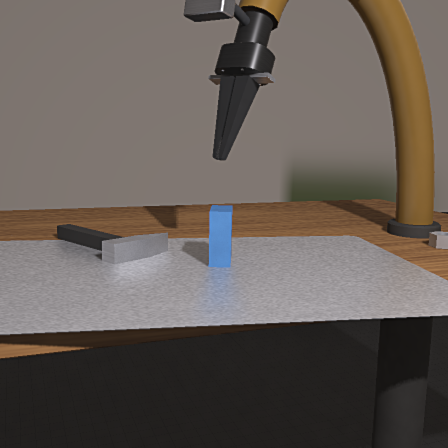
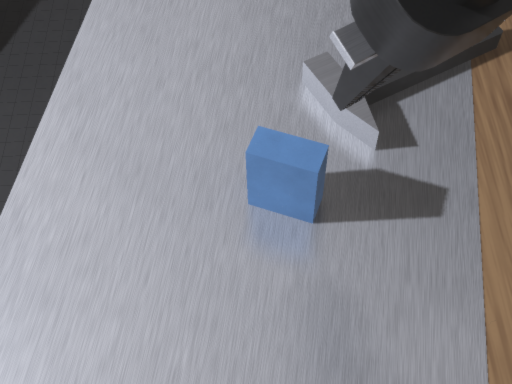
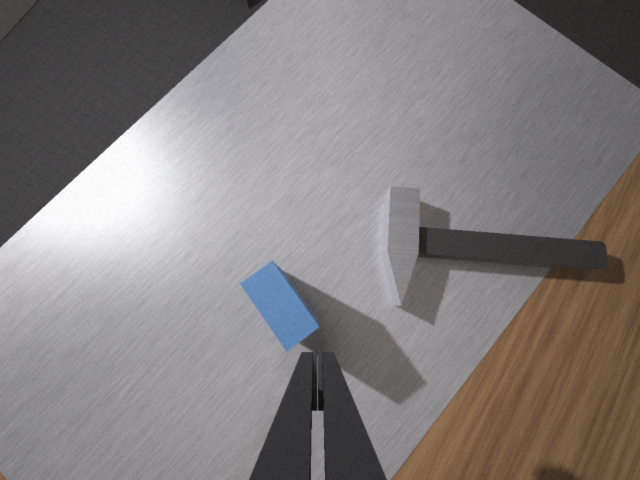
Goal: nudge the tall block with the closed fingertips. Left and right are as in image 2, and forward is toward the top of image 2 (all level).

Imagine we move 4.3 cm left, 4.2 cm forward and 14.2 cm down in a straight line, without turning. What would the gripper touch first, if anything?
The tall block
